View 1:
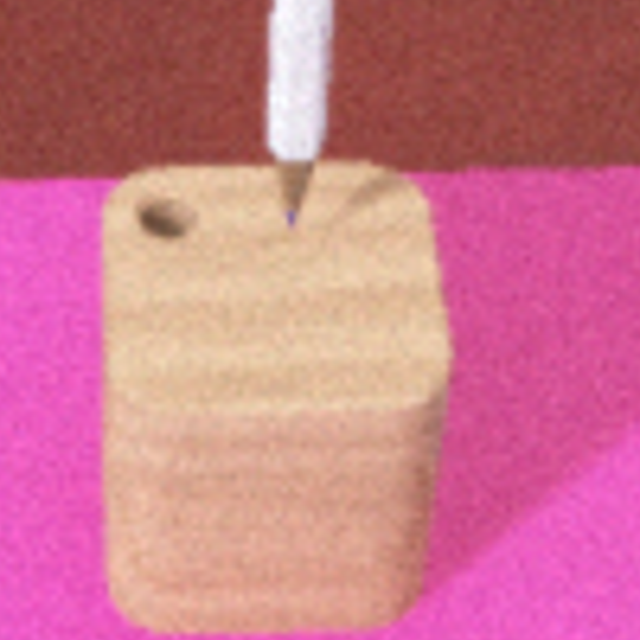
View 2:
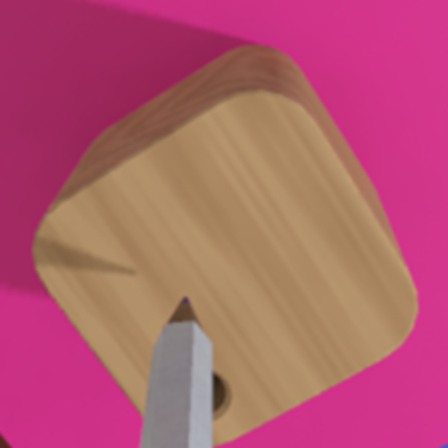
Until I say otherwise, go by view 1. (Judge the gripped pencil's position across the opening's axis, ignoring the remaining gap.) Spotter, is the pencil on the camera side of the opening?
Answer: Yes
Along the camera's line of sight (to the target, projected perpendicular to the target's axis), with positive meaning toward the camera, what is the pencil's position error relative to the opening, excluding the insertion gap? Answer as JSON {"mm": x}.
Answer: {"mm": 8}
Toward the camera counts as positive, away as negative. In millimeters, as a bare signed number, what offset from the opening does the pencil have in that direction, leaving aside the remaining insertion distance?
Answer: 8
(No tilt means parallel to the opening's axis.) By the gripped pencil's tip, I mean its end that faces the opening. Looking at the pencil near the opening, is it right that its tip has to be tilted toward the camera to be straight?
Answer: Yes
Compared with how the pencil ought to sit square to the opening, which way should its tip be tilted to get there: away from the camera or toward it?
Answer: Toward it
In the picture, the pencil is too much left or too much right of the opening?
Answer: Too much right
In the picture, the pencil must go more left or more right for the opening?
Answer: More left
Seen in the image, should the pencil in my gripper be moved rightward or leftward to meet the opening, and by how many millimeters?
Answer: Leftward, 20 mm
